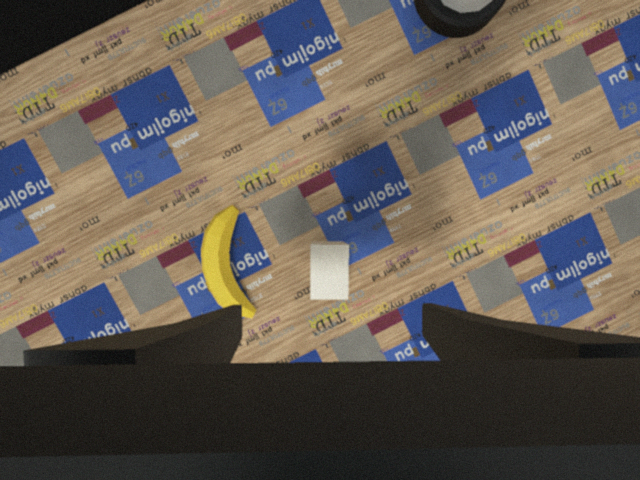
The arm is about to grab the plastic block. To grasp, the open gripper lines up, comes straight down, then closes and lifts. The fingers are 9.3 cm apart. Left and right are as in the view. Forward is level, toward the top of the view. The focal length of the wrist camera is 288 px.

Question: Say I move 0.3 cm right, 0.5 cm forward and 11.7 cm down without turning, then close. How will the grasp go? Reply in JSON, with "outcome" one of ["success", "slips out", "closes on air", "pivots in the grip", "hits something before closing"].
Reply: {"outcome": "success"}
